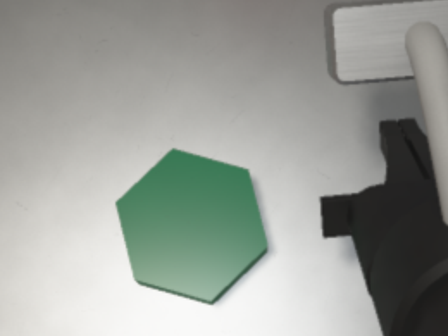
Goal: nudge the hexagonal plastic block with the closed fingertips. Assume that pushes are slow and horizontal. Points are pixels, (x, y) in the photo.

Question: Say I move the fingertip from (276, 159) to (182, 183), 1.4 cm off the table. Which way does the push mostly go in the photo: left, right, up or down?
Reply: left

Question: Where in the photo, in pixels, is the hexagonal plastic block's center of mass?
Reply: (192, 228)

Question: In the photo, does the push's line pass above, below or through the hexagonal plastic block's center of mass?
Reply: Above it

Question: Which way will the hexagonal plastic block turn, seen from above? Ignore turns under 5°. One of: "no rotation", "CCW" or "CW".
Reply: CCW
